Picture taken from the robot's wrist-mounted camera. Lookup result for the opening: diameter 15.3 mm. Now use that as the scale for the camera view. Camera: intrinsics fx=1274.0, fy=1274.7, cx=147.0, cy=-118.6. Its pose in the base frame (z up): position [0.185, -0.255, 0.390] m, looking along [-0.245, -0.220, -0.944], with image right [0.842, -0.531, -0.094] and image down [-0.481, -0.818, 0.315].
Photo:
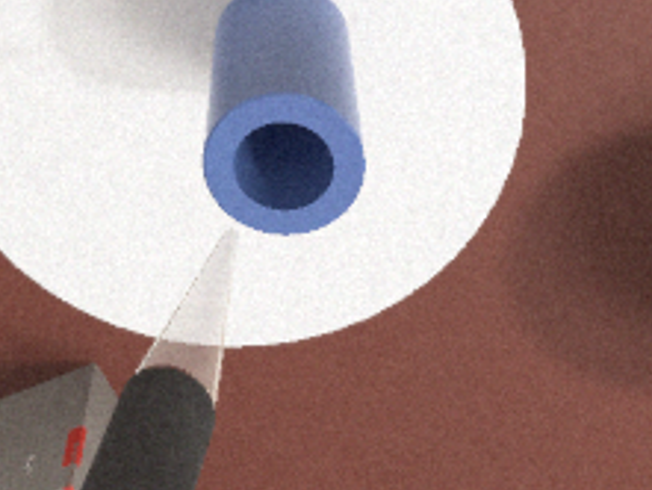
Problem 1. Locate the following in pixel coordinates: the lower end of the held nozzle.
(231, 234)
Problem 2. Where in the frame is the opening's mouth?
(283, 166)
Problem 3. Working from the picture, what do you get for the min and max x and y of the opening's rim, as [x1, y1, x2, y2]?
[233, 122, 333, 210]
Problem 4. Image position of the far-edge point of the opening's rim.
(282, 210)
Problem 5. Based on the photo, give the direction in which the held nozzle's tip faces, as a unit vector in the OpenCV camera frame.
[0.25, -0.28, 0.93]
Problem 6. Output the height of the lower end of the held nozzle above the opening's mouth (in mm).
8.7 mm
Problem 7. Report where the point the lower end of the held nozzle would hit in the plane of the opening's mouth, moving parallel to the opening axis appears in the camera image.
(233, 201)
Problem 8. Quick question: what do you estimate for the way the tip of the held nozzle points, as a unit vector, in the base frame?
[0.12, -0.11, -0.99]
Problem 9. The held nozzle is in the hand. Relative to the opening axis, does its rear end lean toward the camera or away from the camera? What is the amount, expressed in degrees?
toward, 1.9°
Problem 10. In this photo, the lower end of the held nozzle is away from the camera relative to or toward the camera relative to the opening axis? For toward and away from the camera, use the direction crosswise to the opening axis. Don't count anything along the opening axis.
away
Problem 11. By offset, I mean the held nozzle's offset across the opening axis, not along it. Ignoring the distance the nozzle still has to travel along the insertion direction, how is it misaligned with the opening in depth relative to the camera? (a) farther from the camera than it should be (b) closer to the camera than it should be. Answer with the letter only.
a
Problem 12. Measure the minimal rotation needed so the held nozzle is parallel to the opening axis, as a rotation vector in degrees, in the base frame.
[7, 7, 0]
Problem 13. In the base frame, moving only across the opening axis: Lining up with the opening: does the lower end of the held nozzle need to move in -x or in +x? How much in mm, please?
+x, 9.8 mm
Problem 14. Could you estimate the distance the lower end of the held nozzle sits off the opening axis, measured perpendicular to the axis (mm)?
9.9 mm
